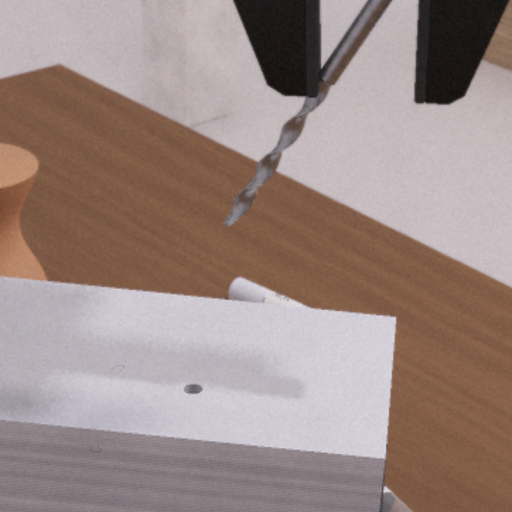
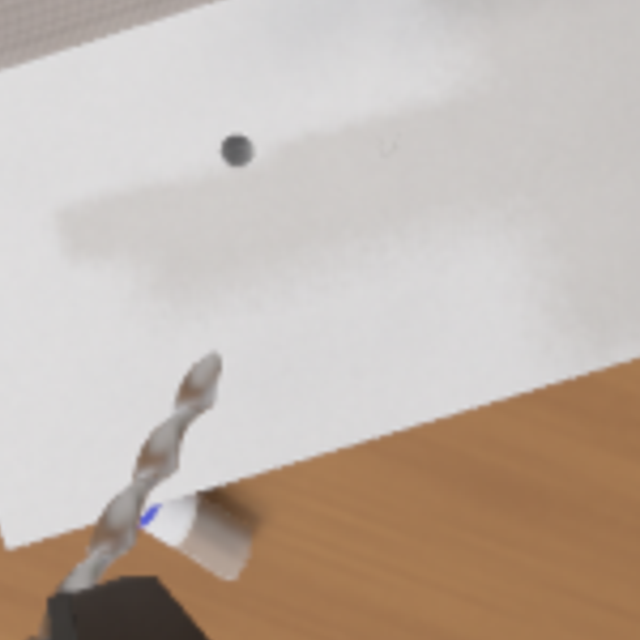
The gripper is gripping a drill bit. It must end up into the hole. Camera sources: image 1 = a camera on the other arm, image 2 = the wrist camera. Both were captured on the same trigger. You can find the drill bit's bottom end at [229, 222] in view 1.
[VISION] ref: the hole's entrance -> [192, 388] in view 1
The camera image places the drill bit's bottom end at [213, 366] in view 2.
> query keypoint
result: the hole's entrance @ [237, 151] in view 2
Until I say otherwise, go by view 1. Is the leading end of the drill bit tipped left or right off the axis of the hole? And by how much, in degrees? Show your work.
Leading end at [229, 222]
30 mm back along its center line: [327, 78]
If it were straight, that would be at [232, 42]
The difference has a component of 94.8 px right
At about 6.67 px/mm, that's 94.8 / 6.67 = 14.2 mm
Its rear end leans asin(14.2 / 30) = 28° that way, so its leading end points left
=> 28° left
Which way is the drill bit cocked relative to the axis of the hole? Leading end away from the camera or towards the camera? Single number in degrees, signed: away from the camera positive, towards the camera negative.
6
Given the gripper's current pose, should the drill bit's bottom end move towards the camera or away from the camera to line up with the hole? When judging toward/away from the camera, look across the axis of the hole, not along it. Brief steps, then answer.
View 1: leading end at [229, 222], hole at [192, 388]
View 2: leading end at [213, 366], hole at [237, 151]
Let g be the gap along the axis, d the offset away from view 1's camera, and s the offset to the right in view 1
s ≈ 5.8 mm
In view 1 it looks 27.2 mm out along the axis: 0.82 g + 0.57 d - 0.01 s = 27.2
In view 2 it looks 15.0 mm out along the axis: 0.44 g + 0.87 d + 0.21 s = 15.0
Solving: g = 34.3 mm, d = -1.5 mm
=> Away
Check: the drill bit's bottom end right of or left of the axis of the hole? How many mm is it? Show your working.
Leading end at [229, 222], hole at [192, 388]
Gap along the axis ≈ 34.1 mm
Pushed straight in, it lands at [225, 393]
Its miss has a component of 32.8 px right
Scale that way ≈ 5.62 px/mm
Offset = 32.8 / 5.62 = 5.8 mm
=> 5.8 mm right
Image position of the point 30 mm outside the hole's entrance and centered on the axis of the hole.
[193, 239]
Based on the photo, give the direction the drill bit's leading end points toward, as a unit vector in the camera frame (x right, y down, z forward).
[-0.56, 0.64, 0.53]
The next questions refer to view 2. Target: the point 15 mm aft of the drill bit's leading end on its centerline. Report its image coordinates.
[136, 498]
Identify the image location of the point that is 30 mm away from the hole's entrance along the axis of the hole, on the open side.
[280, 322]
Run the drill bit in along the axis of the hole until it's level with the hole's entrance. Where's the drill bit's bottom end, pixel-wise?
[178, 163]
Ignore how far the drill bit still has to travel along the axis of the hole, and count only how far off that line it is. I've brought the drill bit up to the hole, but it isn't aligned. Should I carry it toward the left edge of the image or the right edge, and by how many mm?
The right edge, 6.0 mm
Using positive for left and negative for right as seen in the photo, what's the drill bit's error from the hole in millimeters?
+6.0 mm
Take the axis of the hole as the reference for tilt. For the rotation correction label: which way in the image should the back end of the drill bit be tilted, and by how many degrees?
Right, 29°
